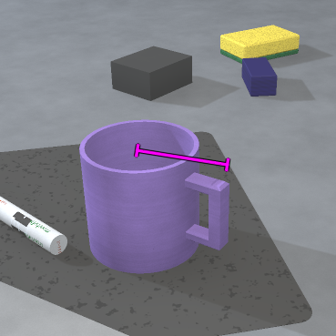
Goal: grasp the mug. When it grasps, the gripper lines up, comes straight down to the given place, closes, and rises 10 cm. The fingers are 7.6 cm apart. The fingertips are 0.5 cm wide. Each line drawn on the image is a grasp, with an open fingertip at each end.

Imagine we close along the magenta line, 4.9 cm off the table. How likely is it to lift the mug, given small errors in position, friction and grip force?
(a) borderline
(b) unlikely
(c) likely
b
